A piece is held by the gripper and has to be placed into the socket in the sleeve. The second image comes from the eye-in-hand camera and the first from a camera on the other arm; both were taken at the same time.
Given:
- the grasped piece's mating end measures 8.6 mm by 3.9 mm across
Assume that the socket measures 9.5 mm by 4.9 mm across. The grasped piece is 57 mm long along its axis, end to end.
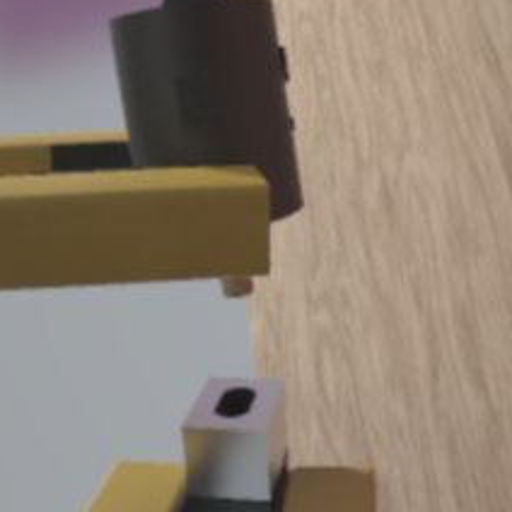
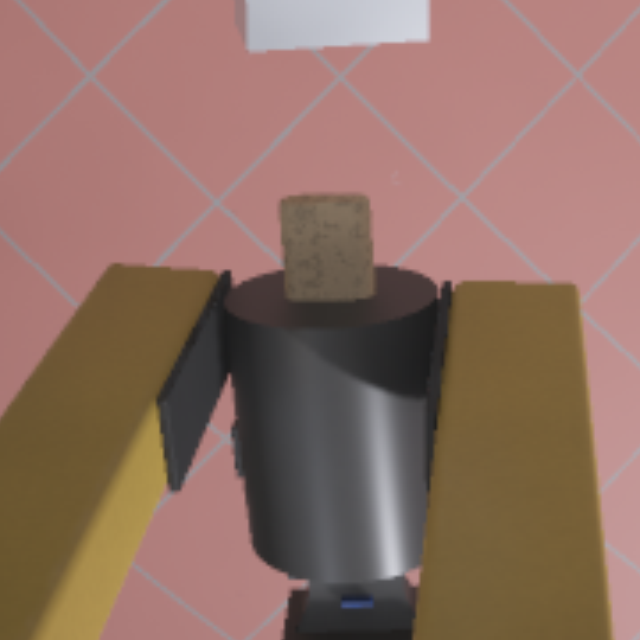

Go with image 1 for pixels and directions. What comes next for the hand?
Tilt the piece's tail end 8 degrees right, pivoting on its tip. Turn it 14 degrees clockwise, as seen from its tail end. Move the piece 1.3 mm left and 1.0 mm farther from the camera. Then slide it straight in.
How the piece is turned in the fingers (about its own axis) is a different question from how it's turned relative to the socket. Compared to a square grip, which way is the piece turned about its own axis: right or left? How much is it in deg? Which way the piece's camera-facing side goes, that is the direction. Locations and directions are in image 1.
5 degrees left
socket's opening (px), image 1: [235, 401]
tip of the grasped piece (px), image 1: [238, 288]
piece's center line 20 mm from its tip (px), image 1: [210, 132]
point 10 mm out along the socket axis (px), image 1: [231, 333]
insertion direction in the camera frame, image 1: [0.01, 0.97, 0.25]
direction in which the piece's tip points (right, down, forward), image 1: [0.14, 0.96, 0.24]
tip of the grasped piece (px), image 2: [323, 198]
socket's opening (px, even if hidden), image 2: [328, 31]
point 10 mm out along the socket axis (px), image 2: [331, 138]
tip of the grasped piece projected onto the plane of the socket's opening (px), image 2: [318, 28]
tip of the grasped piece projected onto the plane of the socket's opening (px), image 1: [245, 404]
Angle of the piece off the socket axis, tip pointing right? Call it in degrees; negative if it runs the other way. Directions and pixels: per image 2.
-1
